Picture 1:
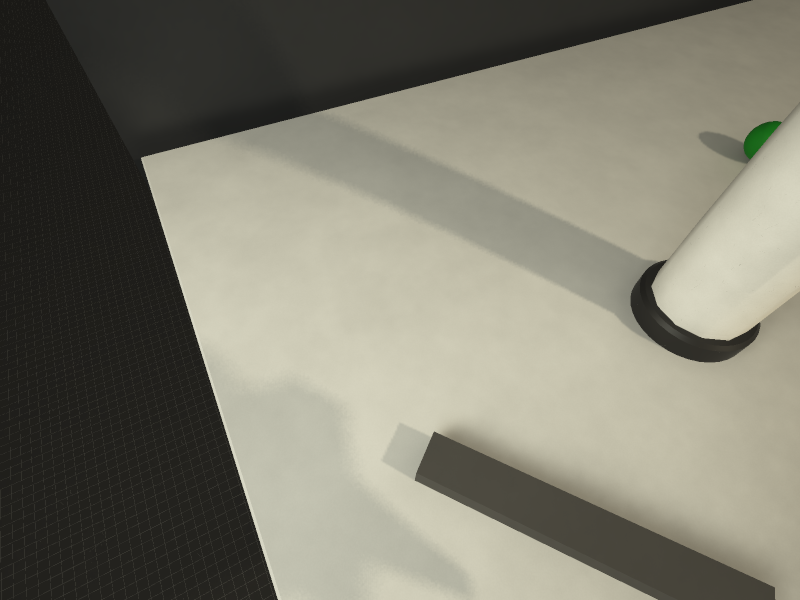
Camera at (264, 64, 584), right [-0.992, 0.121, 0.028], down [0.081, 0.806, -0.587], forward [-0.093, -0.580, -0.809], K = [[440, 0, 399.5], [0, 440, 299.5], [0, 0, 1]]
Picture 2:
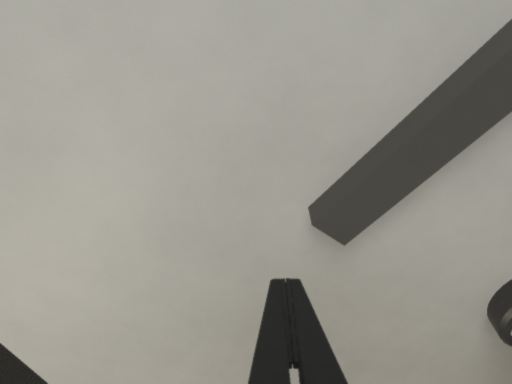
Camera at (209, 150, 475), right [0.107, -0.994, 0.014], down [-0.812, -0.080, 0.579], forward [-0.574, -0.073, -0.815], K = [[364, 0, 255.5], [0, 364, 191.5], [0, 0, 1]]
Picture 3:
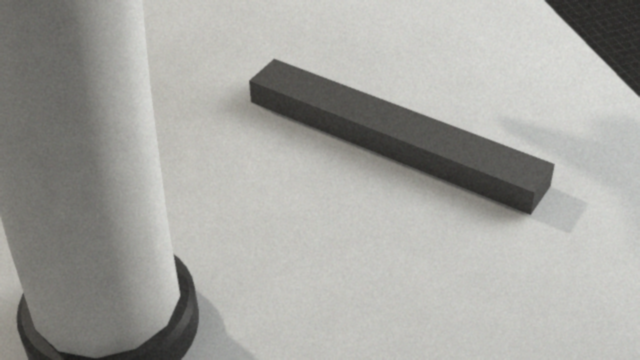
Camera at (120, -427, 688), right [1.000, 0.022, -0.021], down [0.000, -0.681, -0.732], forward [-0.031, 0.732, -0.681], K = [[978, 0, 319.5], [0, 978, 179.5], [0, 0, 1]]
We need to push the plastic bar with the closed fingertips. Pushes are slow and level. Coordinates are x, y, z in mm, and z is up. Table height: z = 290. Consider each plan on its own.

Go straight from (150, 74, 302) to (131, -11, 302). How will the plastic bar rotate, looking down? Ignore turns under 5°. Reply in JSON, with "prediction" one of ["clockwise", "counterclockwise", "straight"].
{"prediction": "counterclockwise"}

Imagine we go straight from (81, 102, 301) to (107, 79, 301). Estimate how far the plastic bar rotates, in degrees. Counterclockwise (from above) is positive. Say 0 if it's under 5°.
0

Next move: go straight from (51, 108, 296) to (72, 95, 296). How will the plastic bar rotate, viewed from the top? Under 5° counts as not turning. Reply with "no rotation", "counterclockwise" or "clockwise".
no rotation

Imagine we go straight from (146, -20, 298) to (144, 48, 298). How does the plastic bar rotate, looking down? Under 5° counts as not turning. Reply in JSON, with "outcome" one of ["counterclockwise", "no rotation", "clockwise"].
{"outcome": "no rotation"}
